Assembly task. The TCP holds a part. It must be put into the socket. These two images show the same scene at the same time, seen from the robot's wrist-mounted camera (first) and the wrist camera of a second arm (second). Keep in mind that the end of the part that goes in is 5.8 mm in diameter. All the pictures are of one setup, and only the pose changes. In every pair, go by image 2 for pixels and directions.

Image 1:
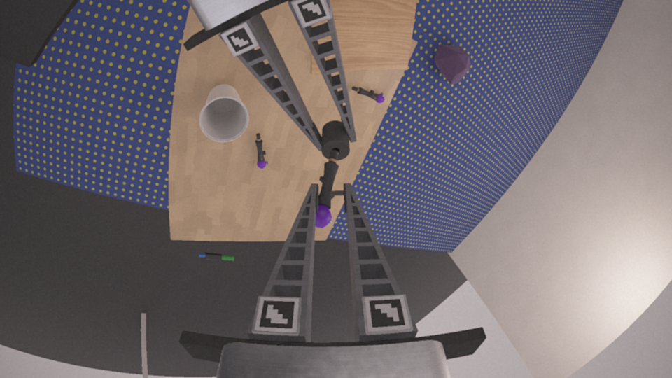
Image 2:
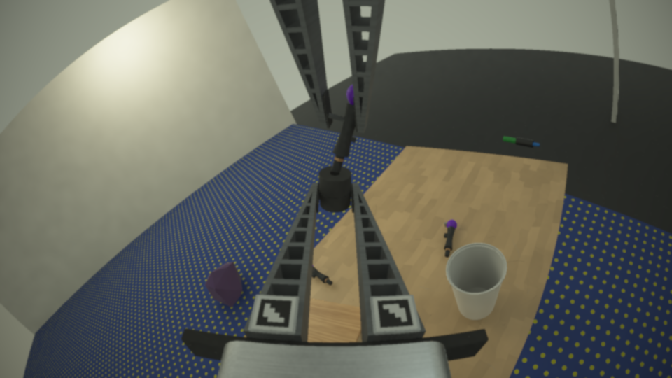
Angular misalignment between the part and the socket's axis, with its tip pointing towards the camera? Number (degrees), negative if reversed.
12
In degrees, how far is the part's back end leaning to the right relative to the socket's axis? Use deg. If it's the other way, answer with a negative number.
16
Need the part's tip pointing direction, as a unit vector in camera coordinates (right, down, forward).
[-0.27, 0.90, 0.33]
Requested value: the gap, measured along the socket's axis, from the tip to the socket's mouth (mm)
2.4 mm

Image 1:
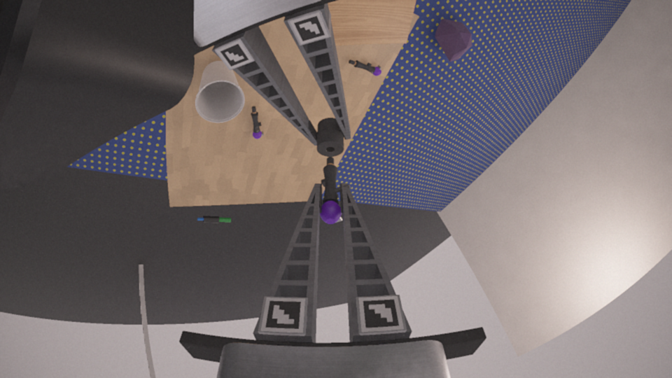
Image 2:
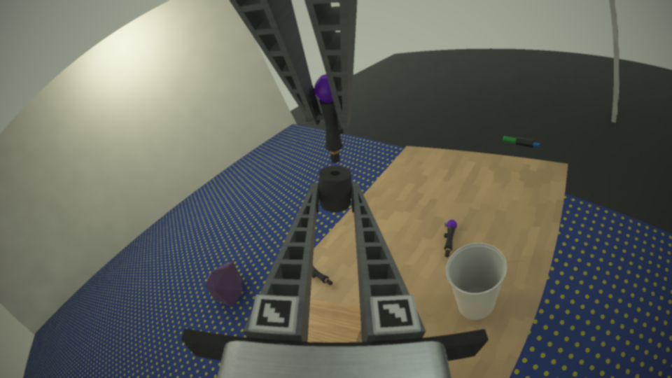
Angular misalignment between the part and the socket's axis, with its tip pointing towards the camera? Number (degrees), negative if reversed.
-14
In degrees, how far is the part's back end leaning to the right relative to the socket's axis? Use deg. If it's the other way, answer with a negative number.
-5
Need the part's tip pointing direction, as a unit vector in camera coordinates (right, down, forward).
[0.08, 0.70, 0.71]
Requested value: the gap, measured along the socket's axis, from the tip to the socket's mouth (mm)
8.7 mm

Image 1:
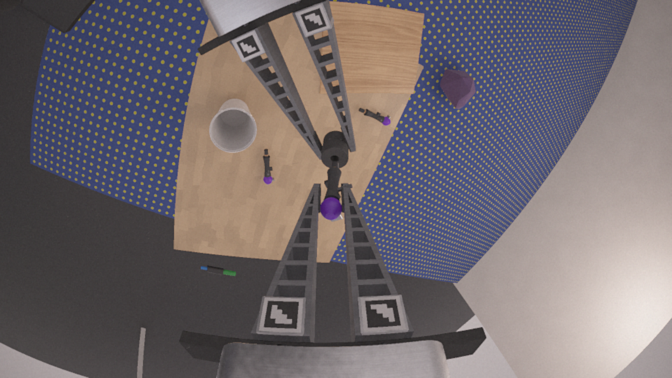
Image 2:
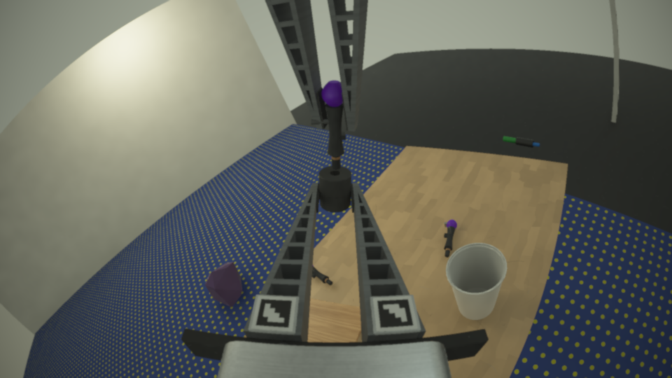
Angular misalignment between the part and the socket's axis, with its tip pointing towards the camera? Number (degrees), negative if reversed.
-5
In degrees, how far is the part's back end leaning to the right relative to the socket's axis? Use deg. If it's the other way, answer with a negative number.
-1
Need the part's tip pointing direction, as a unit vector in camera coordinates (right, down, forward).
[0.02, 0.80, 0.60]
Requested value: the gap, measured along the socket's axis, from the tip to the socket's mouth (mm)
2.3 mm
